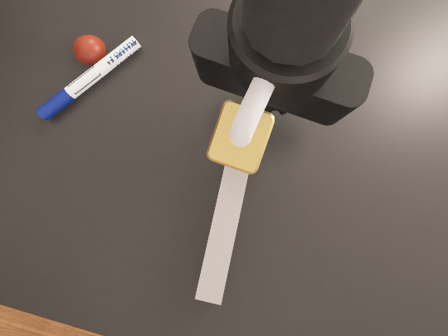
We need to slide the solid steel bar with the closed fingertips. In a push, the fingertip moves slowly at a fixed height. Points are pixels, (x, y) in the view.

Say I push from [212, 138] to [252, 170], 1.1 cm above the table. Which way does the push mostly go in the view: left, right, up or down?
right

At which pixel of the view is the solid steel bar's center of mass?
[228, 207]

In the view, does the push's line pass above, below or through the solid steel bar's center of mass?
Above it

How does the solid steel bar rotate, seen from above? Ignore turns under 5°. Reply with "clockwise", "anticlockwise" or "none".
clockwise
